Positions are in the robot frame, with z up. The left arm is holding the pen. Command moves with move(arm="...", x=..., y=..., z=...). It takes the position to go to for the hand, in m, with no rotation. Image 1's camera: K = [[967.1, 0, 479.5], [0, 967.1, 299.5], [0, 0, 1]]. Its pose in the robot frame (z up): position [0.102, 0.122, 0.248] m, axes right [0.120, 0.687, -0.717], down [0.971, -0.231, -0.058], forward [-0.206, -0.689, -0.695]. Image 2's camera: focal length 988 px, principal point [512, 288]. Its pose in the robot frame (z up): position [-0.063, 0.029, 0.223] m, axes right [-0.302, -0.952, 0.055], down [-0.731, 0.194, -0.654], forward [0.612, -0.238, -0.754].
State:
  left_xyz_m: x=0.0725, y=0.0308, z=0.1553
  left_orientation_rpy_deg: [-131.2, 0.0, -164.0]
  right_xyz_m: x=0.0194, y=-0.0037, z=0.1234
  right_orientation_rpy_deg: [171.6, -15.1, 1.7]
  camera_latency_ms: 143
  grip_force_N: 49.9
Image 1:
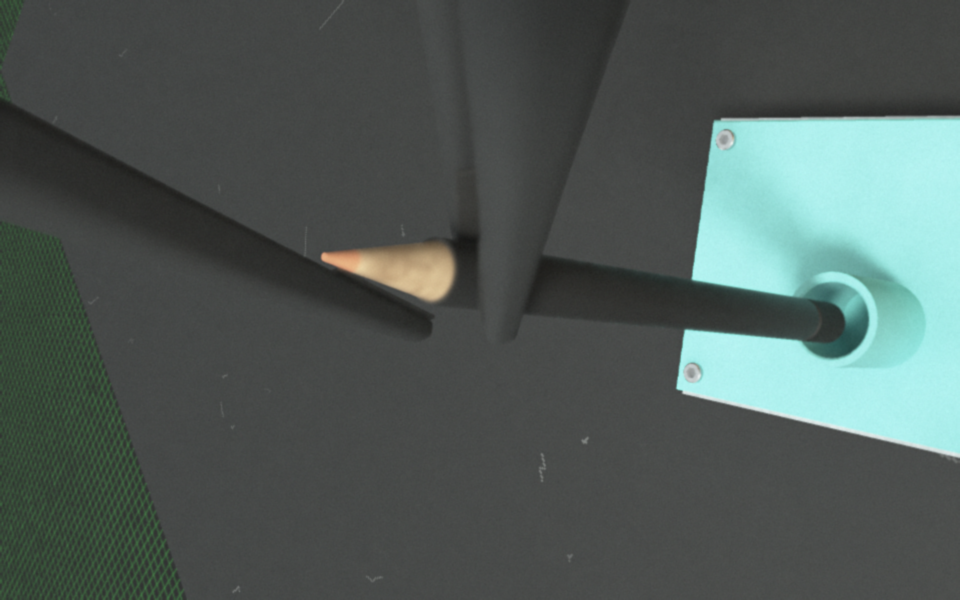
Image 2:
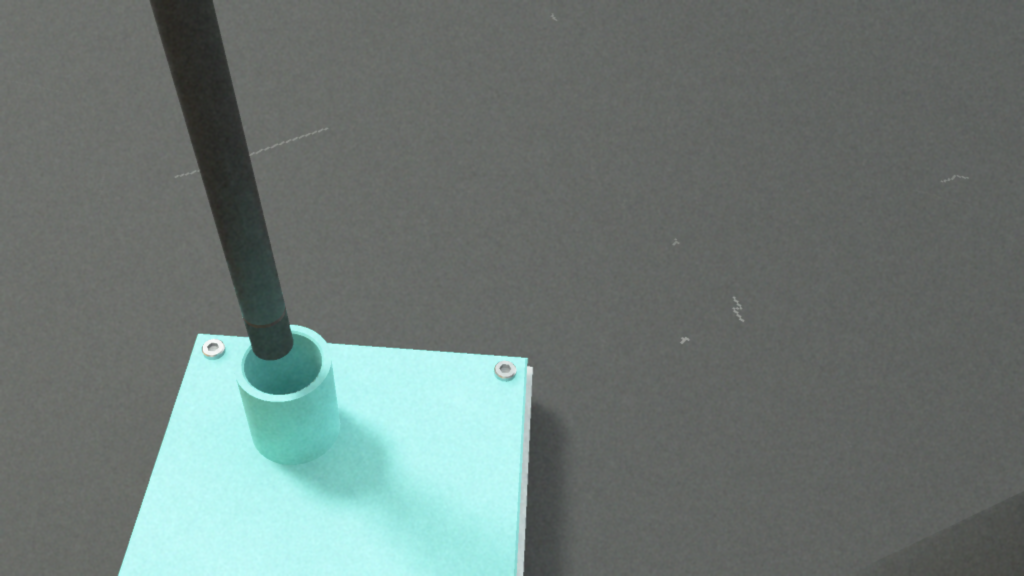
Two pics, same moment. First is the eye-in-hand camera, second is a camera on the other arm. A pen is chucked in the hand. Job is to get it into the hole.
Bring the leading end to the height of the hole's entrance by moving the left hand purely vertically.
move(arm="left", x=0.0725, y=0.0308, z=0.1509)
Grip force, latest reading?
49.9 N
